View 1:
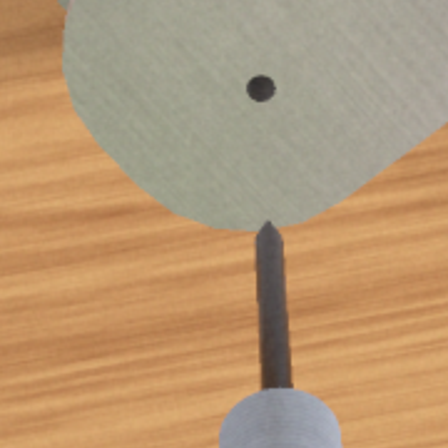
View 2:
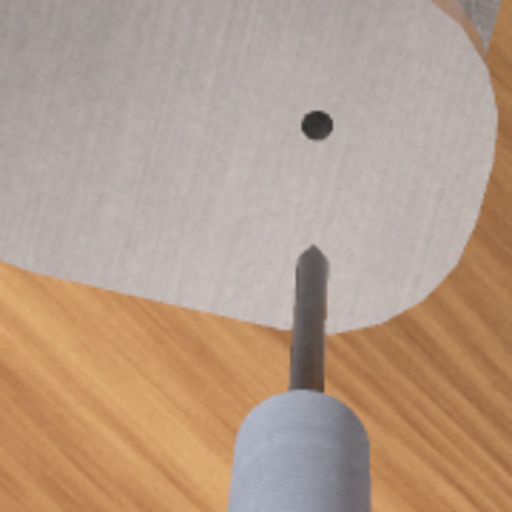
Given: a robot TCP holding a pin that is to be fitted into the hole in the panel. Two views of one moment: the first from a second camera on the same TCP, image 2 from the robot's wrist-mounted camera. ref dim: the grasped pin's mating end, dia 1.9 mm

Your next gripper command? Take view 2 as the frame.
It's lined up and straight, so slide it straight in.
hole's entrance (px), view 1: x=261, y=88
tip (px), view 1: x=267, y=221
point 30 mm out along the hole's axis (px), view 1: x=267, y=267
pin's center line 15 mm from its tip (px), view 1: x=273, y=330
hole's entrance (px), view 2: x=317, y=125
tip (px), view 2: x=313, y=246
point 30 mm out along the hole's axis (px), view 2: x=311, y=293
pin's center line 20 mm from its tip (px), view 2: x=305, y=387
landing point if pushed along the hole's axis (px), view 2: x=317, y=123
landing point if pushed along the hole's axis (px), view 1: x=262, y=90
